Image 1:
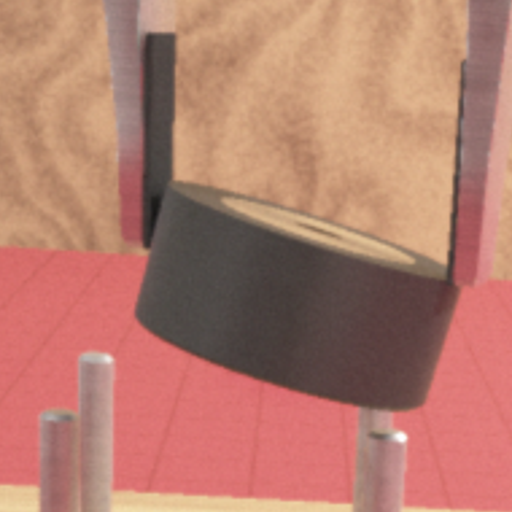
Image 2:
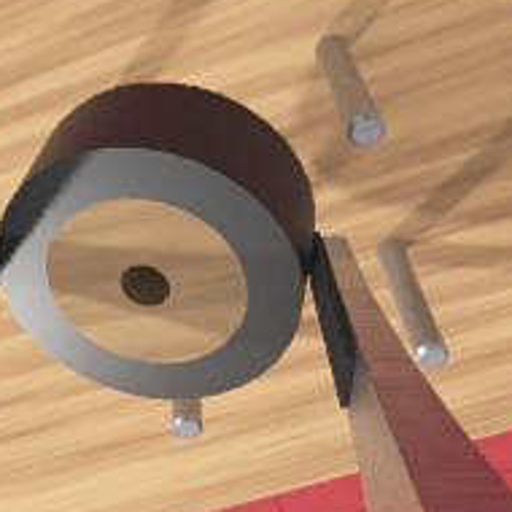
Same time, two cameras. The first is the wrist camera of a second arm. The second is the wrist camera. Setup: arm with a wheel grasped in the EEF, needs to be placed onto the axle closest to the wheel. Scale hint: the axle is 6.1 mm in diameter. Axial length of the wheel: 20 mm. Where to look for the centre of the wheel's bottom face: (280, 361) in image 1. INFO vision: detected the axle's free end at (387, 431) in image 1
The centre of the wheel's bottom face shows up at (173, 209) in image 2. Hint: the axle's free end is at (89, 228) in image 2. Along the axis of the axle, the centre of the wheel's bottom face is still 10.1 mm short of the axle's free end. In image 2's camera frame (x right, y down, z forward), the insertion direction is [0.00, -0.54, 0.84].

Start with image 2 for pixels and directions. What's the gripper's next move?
Tilt the wheel's tail end 12° to the right and 6° nearer to the camera, pivoting on its leading end. Shift the wheel 14 mm to the left and 10 mm further from the camera. Then guide it straight on.
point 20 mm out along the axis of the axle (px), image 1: (395, 297)
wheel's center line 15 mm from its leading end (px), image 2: (152, 266)
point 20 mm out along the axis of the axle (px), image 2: (81, 292)
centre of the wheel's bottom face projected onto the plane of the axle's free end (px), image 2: (172, 180)
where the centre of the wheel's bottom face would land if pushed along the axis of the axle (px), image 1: (277, 429)
